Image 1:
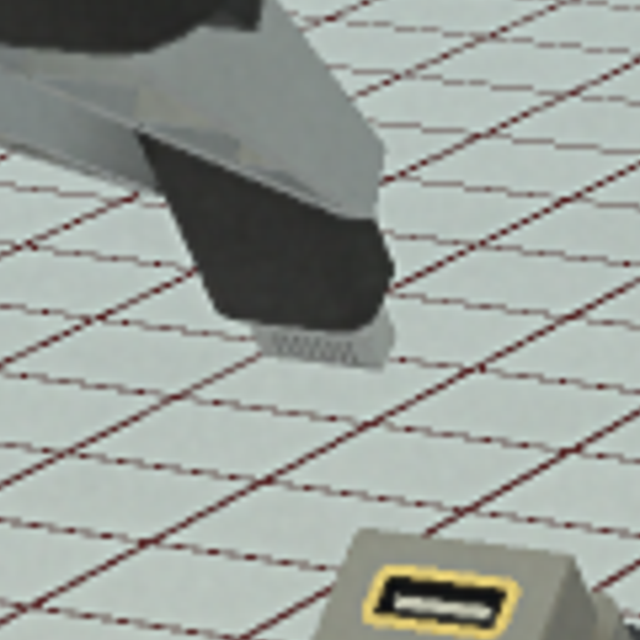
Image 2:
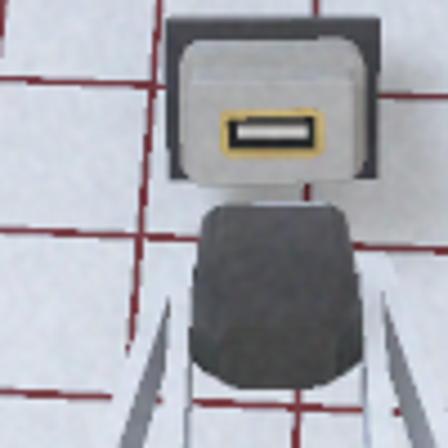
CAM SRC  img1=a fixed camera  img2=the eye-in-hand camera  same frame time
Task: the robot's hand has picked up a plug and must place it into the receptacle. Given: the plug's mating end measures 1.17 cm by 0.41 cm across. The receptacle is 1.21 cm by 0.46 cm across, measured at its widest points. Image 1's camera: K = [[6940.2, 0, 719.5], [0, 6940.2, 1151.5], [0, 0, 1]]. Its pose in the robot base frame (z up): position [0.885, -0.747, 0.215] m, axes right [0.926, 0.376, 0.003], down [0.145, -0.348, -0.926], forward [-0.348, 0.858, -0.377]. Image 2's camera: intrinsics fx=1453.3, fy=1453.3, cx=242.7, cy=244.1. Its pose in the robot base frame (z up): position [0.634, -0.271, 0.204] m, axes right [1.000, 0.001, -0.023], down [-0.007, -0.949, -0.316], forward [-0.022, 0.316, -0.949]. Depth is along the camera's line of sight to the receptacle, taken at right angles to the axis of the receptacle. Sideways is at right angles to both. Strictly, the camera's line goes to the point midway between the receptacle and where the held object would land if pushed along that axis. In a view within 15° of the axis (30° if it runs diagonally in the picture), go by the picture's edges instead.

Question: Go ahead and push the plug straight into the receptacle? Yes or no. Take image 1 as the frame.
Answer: Yes. It's lined up and straight, so push it straight in.
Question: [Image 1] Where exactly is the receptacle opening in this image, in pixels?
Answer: (440, 602)
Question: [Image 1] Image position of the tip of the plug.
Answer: (330, 346)
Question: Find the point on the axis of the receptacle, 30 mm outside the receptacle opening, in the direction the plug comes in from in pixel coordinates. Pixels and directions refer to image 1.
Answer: (351, 401)
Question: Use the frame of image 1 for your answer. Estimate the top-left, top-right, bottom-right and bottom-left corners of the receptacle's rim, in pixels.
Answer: (388, 574), (509, 589), (493, 630), (372, 614)
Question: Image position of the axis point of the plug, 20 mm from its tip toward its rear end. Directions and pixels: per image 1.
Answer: (267, 201)
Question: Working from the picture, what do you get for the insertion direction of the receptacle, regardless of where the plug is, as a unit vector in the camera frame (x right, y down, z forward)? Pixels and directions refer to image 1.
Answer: [0.23, 0.52, 0.82]
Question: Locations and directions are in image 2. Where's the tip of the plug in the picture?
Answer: (273, 219)
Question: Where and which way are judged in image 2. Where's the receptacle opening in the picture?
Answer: (272, 133)
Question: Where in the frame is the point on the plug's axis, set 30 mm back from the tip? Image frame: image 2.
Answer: (276, 321)
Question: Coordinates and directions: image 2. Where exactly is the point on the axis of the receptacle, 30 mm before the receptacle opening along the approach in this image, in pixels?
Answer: (272, 199)
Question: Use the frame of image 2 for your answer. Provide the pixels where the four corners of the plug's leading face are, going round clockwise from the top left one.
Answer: (220, 202), (326, 201), (326, 236), (221, 237)
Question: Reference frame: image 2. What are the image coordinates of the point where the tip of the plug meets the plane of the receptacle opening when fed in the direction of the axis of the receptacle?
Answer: (273, 132)
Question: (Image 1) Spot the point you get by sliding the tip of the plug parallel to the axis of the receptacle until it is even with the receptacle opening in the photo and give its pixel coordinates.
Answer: (442, 601)
